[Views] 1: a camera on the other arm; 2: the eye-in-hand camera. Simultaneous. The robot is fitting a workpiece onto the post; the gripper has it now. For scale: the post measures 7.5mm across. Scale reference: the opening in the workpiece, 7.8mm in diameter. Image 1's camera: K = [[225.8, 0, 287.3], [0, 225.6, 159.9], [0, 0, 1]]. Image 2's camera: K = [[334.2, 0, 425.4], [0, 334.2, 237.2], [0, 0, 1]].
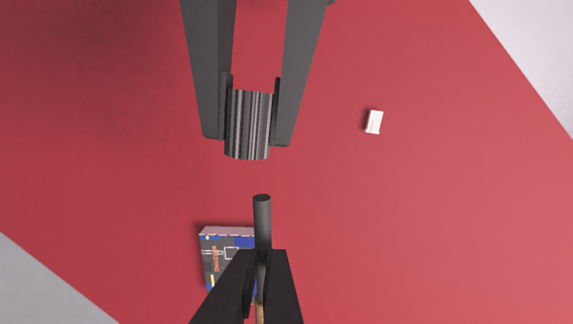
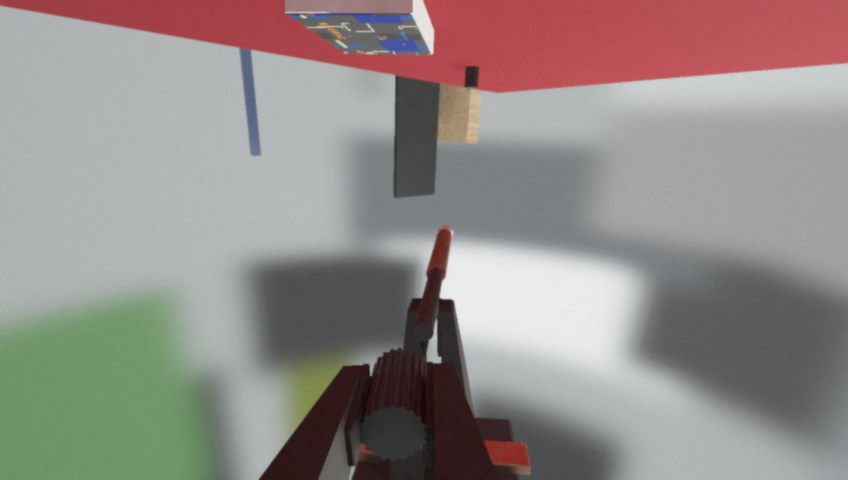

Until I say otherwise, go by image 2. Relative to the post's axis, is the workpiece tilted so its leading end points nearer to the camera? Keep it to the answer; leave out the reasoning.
no
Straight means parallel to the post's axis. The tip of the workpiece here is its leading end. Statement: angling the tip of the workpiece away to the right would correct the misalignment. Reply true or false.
true
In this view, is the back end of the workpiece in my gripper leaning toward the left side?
No
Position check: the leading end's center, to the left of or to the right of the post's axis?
left
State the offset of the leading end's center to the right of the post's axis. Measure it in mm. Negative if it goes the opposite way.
-4
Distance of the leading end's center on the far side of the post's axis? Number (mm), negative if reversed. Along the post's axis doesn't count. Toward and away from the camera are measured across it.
3
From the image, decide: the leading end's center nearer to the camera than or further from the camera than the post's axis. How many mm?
further, 3 mm
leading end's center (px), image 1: x=246, y=154
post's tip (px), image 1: x=261, y=197
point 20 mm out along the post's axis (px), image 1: x=260, y=149
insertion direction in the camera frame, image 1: [0.00, 0.96, 0.27]
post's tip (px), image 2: x=423, y=332
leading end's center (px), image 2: x=400, y=371
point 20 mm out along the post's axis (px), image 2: x=415, y=370
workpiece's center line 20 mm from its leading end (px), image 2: x=394, y=424
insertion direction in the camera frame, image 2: [0.12, -0.30, 0.95]
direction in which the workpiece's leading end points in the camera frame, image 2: [0.01, -0.27, 0.96]
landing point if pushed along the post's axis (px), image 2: x=410, y=336
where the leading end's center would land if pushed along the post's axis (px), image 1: x=249, y=199
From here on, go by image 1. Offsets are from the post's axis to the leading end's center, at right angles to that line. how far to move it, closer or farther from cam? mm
farther, 1 mm
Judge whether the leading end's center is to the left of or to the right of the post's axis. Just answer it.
left
